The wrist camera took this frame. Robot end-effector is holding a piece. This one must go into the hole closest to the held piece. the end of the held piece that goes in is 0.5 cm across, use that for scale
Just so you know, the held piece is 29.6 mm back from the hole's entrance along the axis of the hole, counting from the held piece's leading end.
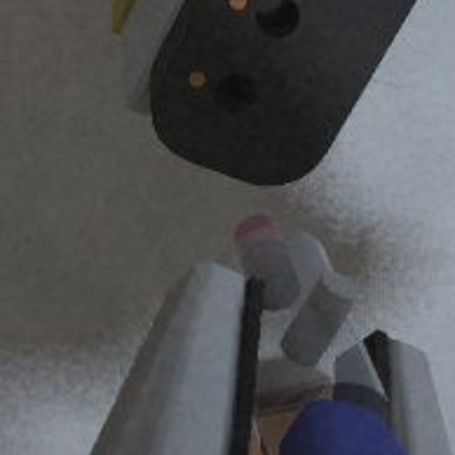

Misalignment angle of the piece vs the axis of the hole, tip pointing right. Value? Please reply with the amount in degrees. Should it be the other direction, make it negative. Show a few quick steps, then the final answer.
Tip at (256, 232)
30 mm back along its center line: (324, 425)
If it were straight, that would be at (299, 418)
The difference has a component of 22.5 px right
At about 11.21 px/mm, that's 22.5 / 11.21 = 2.0 mm
Its tail end leans asin(2.0 / 30) = 4° that way, so its tip points left
So: -4

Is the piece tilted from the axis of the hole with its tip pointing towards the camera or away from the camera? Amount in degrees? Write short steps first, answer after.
Tip at (256, 232)
30 mm back along its center line: (324, 425)
If it were straight, that would be at (299, 418)
The difference has a component of 13.1 px away from the camera
At about 8.01 px/mm, that's 13.1 / 8.01 = 1.6 mm
Its tail end leans asin(1.6 / 30) = 3° that way, so its tip points towards the camera
So: Towards, 3°

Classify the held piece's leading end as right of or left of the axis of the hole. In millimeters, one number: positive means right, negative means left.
-1.3

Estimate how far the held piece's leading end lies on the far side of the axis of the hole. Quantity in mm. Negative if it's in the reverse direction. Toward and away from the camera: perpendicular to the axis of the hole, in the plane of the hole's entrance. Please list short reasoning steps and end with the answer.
Tip at (256, 232), hole at (236, 94)
Gap along the axis ≈ 29.6 mm
Pushed straight in, it lands at (228, 105)
Its miss has a component of 9.6 px away from the camera
Scale that way ≈ 6.82 px/mm
Offset = 9.6 / 6.82 = 1.4 mm
So: +1.4

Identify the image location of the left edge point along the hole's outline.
(214, 98)

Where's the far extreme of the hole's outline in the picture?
(240, 113)

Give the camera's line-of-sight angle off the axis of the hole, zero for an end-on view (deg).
28°

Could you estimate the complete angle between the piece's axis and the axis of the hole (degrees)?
5°
